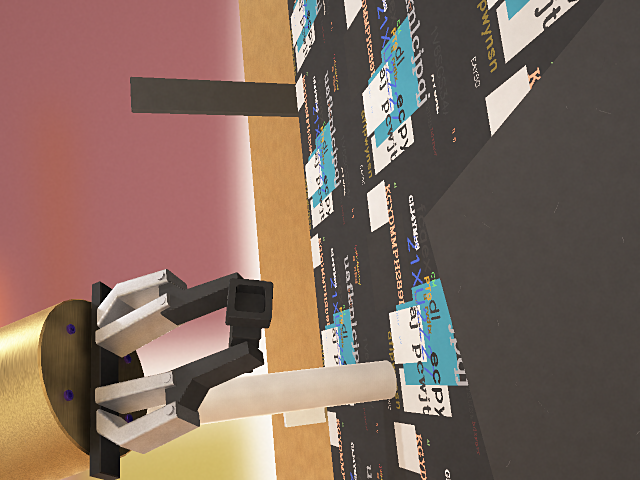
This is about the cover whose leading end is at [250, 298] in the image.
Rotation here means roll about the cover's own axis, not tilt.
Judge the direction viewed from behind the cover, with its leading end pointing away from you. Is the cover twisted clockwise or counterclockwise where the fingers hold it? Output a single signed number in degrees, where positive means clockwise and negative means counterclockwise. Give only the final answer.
-11
